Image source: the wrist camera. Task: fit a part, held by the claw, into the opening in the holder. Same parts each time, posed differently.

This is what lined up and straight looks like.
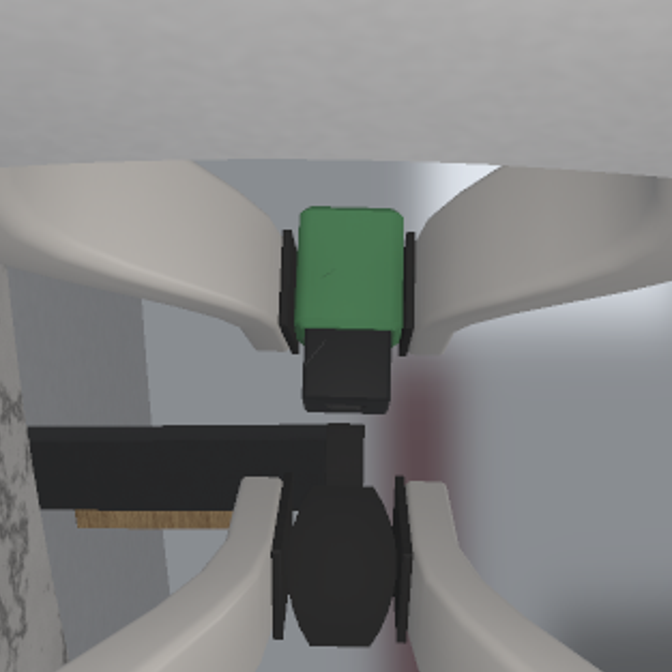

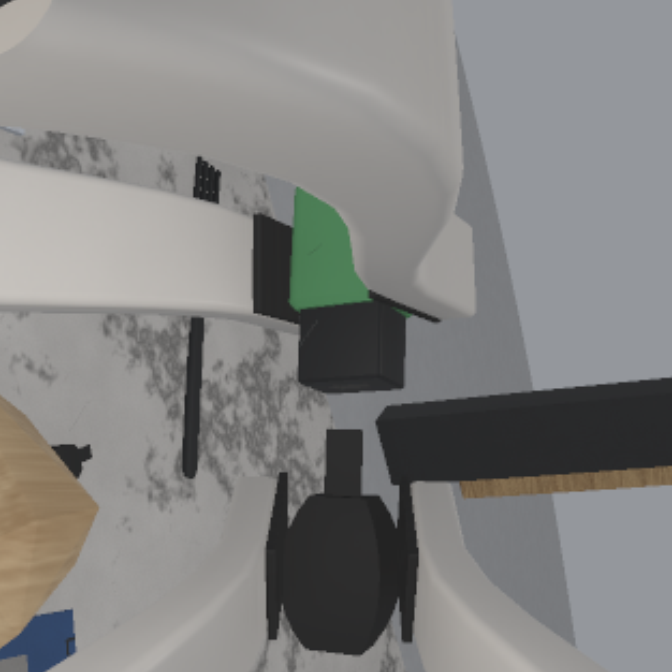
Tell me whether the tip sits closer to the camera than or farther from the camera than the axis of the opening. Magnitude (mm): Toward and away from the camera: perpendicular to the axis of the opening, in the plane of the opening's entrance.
4.3 mm farther
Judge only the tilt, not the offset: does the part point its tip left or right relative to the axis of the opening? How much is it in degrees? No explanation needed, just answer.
0 degrees
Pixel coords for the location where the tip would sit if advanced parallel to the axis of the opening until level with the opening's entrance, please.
[347, 392]
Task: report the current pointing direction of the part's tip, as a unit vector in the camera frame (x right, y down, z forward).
[0.03, -1.00, 0.02]

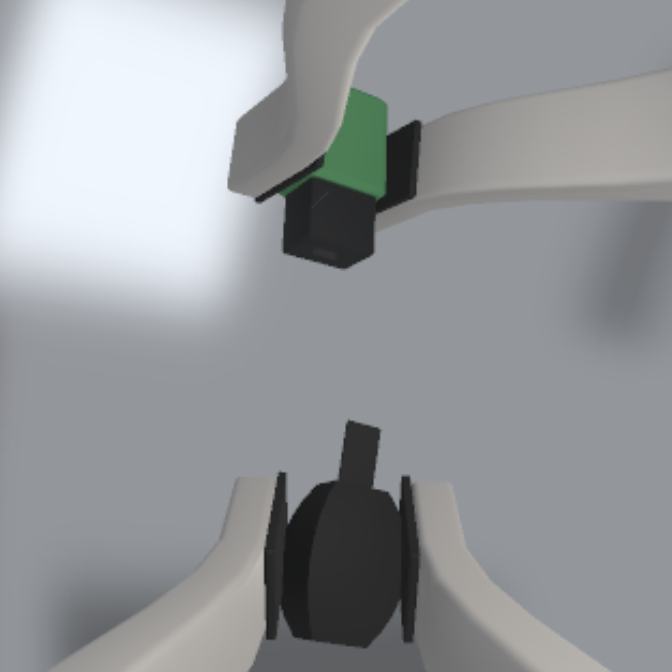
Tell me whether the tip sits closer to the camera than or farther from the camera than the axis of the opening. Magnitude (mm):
5.6 mm closer
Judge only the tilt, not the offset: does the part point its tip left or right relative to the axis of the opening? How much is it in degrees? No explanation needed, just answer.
6 degrees right
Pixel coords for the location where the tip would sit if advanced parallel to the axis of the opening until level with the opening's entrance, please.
[367, 241]
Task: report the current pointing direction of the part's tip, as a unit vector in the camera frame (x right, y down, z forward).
[0.14, -0.95, 0.27]

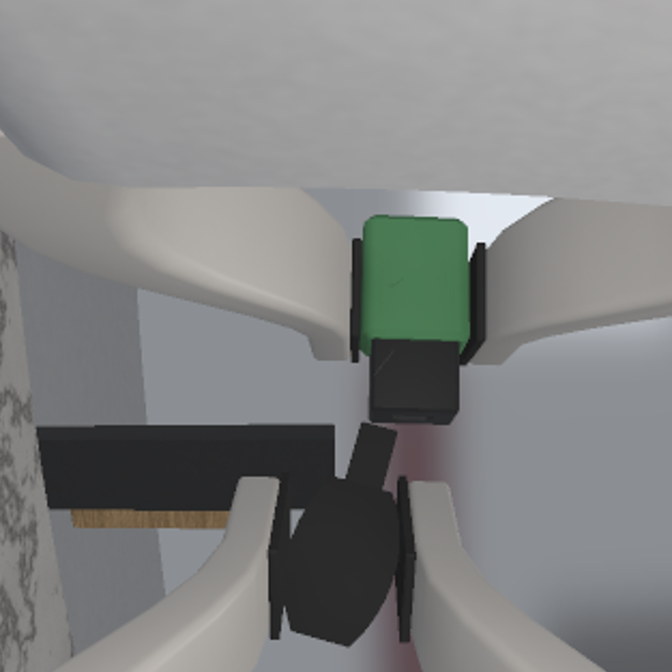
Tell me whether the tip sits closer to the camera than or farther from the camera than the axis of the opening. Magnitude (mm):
0.9 mm farther
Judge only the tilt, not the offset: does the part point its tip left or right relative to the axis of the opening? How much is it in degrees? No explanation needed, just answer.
14 degrees right
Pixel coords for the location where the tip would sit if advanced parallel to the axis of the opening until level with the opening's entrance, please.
[379, 419]
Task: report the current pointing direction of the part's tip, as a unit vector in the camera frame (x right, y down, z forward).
[0.27, -0.93, 0.27]

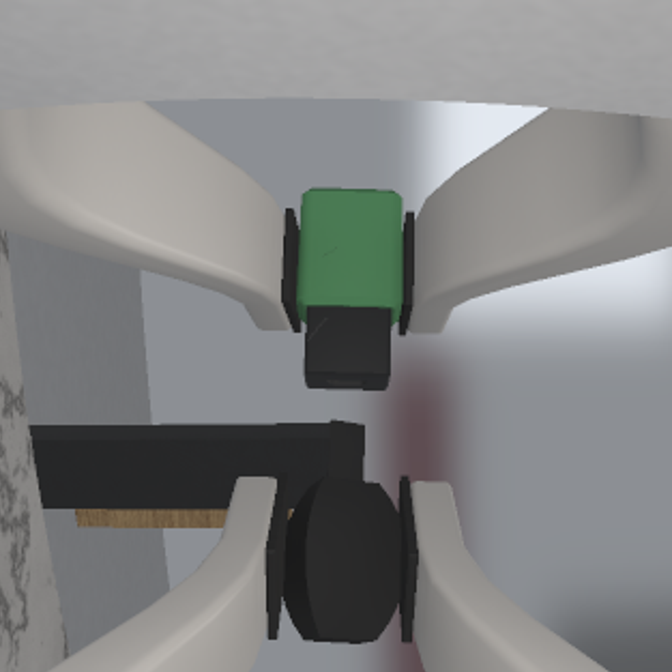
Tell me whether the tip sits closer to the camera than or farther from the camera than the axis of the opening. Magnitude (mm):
0.0 mm
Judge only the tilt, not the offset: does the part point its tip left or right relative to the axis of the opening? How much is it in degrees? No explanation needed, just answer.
0 degrees
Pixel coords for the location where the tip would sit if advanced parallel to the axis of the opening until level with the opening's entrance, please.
[346, 383]
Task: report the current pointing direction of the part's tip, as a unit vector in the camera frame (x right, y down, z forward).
[0.02, -0.93, 0.36]

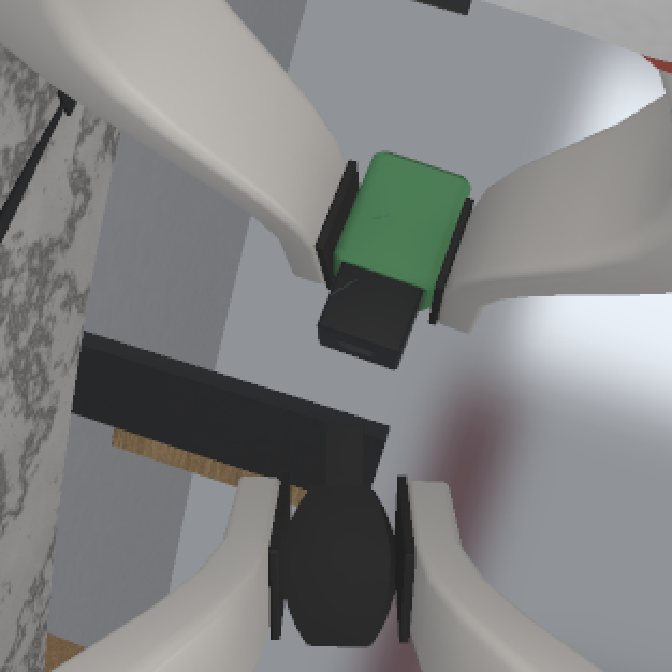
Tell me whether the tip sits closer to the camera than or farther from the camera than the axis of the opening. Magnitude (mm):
2.8 mm farther
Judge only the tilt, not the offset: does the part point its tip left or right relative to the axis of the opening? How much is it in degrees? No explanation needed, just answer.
18 degrees left
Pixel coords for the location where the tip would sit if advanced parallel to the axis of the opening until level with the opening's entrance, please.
[369, 360]
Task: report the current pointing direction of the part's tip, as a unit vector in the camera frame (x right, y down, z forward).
[0.02, -0.97, 0.22]
